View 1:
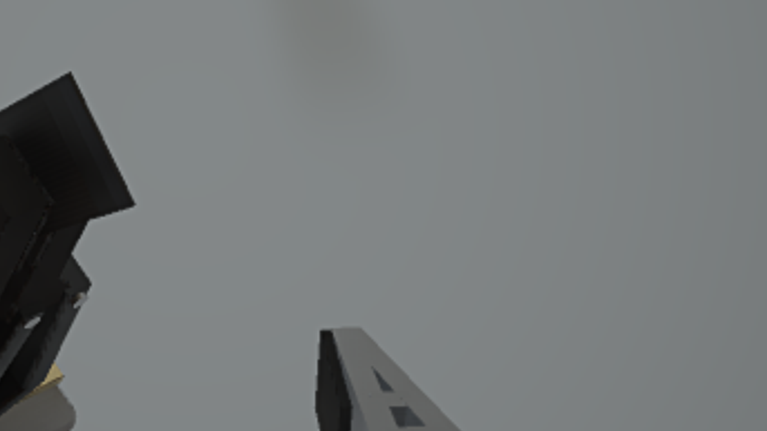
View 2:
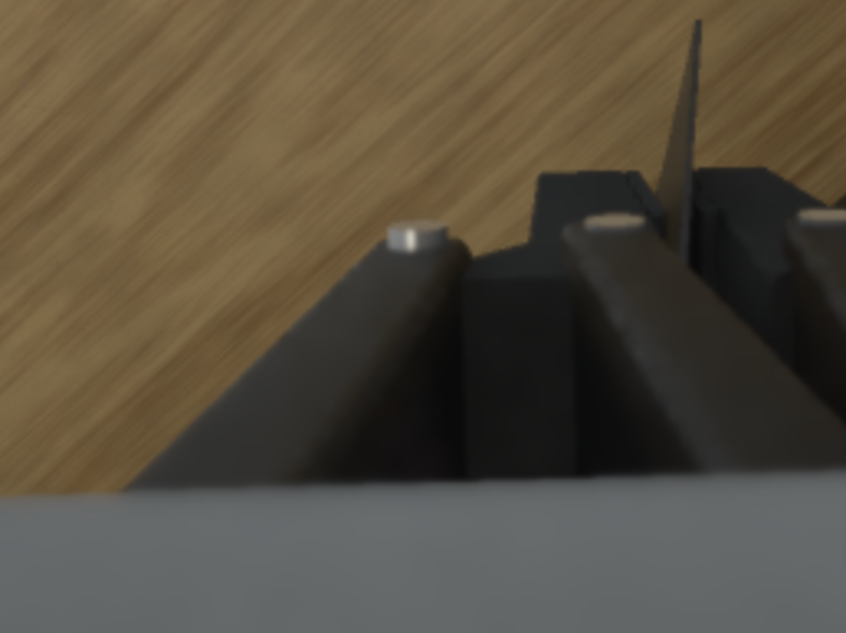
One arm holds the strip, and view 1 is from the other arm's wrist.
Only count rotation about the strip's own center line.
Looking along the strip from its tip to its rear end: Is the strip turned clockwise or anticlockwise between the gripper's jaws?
Anticlockwise
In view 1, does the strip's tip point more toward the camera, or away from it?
Toward
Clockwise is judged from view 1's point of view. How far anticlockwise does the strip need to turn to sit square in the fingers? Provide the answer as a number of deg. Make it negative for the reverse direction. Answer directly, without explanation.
-8
